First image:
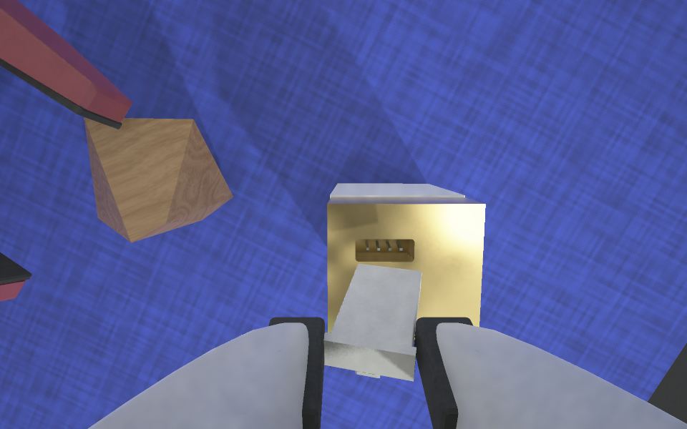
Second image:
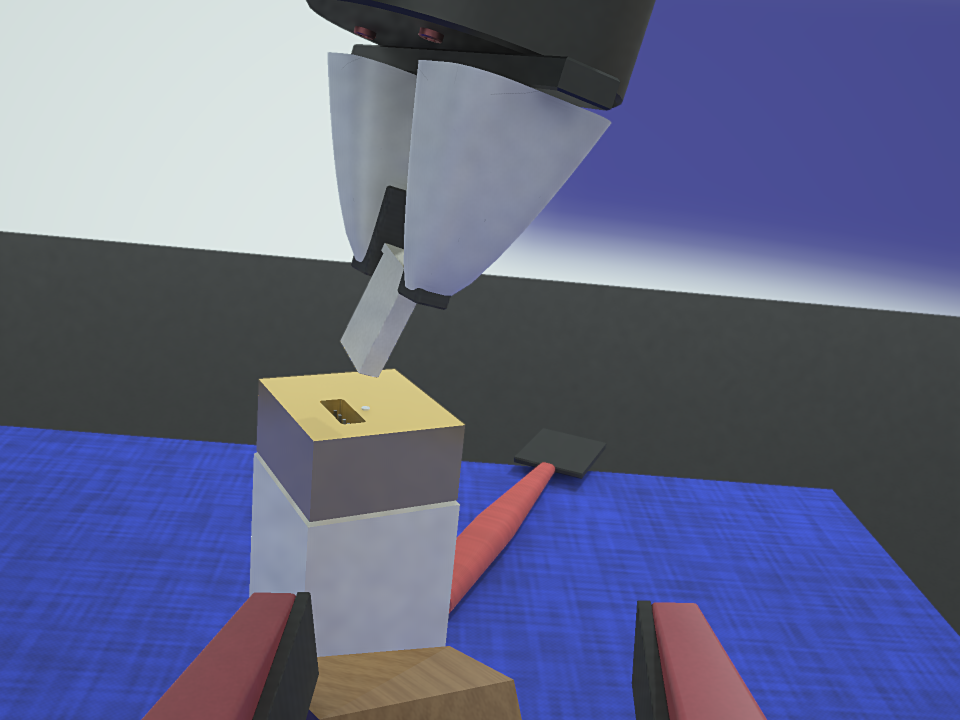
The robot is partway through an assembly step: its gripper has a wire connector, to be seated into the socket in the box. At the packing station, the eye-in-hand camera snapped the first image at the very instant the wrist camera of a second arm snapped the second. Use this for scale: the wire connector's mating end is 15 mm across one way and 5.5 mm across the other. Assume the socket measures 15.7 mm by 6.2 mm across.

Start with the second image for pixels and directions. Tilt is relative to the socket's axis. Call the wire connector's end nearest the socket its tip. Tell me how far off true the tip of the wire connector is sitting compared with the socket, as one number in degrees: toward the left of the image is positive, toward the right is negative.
21°
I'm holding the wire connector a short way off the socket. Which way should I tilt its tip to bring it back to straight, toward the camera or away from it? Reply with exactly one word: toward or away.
toward
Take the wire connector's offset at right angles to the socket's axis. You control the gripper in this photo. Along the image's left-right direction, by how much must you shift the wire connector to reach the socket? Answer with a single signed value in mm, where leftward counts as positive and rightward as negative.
+3 mm
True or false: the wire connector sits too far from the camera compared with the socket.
True
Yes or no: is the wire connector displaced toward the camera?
No
